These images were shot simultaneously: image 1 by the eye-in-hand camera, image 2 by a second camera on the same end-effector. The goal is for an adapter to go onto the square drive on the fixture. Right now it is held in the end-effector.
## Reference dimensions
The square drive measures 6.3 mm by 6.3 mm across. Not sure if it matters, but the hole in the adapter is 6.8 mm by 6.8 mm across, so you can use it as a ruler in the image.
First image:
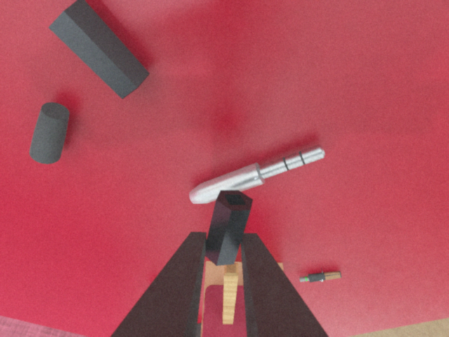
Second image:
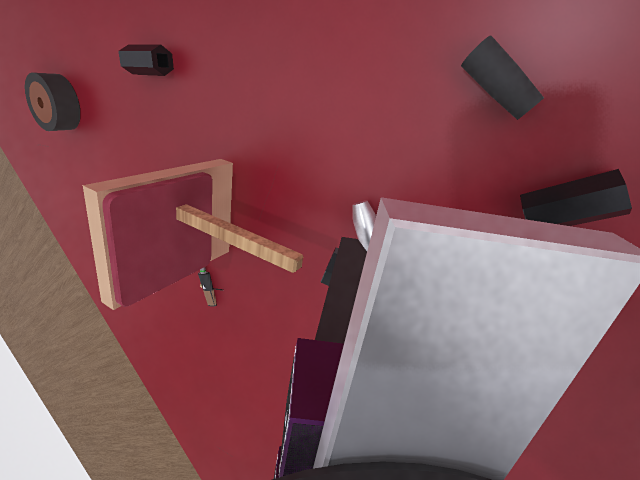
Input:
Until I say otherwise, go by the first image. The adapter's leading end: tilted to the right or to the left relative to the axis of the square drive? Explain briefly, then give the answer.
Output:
Leading end at (220, 253)
20 mm back along its center line: (230, 215)
If it were straight, that would be at (220, 225)
The difference has a component of 9.6 px to the right
At about 2.66 px/mm, that's 9.6 / 2.66 = 3.6 mm
Its rear end leans asin(3.6 / 20) = 10° that way, so its leading end points to the left
So: Left

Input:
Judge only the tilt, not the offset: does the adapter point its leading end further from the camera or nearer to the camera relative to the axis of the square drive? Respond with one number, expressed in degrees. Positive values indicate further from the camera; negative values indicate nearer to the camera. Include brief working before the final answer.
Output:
If it were straight, the adapter would be seen about 29° from end-on
It's seen about 46° from end-on
Its rear end leans 46 - 29 = 17° further from the camera, so its leading end points nearer to the camera
So: -17

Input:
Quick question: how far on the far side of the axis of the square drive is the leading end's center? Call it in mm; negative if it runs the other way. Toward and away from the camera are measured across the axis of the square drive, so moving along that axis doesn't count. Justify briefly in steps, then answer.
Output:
The first image: leading end at (220, 253), square drive at (231, 268)
The second image: leading end at (327, 264), square drive at (299, 264)
Let g be the gap along the axis, d the offset away from the first image's camera, and s the offset to the right in the first image
s ≈ -5.0 mm
In the first image it looks 5.5 mm out along the axis: 0.43 g + 0.9 d + 0.04 s = 5.5
In the second image it looks 10.0 mm out along the axis: 0.91 g + 0.34 d + 0.22 s = 10.0
Solving: g = 12.0 mm, d = 0.6 mm
So: 0.6

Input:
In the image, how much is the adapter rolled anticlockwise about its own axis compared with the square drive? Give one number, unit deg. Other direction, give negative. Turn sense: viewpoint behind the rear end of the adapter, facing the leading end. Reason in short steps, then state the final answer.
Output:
Across its leading end, its midline runs from (204, 254) to (235, 251)
Matched to the square drive, that would run from (203, 250) to (236, 255)
So it's rolled about 17° anticlockwise
So: 17
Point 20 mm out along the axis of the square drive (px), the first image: (232, 244)
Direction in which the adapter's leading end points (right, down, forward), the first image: [-0.21, 0.87, 0.44]
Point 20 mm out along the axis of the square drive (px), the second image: (343, 283)
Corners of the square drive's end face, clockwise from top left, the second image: (296, 261), (303, 256), (302, 267), (295, 272)
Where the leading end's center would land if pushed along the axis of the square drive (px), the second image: (302, 253)
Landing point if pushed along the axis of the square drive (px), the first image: (220, 266)
